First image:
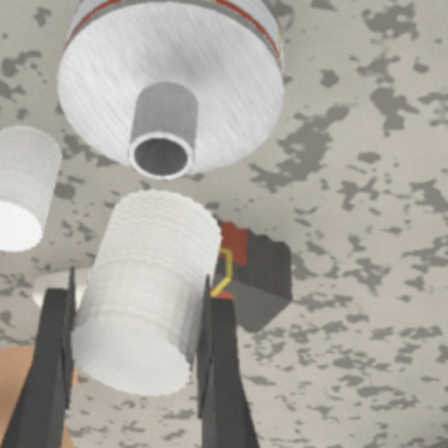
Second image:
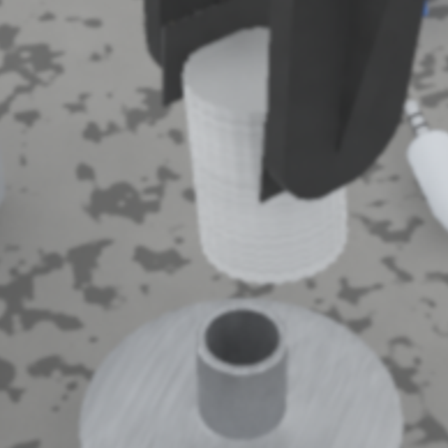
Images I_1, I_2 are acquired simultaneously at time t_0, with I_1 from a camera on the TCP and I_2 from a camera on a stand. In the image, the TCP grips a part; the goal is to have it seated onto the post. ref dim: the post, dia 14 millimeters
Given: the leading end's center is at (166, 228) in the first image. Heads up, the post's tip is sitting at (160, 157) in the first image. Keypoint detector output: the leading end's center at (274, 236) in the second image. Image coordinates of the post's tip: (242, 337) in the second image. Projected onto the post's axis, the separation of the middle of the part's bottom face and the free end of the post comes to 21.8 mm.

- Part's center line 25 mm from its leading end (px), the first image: (132, 342)
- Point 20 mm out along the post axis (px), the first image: (151, 231)
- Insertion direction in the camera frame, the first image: [0.14, -0.68, 0.72]
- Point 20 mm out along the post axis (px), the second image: (242, 245)
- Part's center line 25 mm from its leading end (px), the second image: (263, 89)
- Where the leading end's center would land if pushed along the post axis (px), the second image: (272, 337)
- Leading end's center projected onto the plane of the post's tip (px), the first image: (174, 146)
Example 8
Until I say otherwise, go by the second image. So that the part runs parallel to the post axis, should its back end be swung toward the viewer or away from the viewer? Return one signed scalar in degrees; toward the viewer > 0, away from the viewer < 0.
7
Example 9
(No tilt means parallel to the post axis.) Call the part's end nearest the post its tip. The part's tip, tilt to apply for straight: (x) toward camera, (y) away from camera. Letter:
y
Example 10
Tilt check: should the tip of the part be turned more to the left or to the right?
left
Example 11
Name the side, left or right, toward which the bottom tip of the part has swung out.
right
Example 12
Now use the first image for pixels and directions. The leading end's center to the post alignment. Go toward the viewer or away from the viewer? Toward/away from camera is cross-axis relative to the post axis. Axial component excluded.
Away
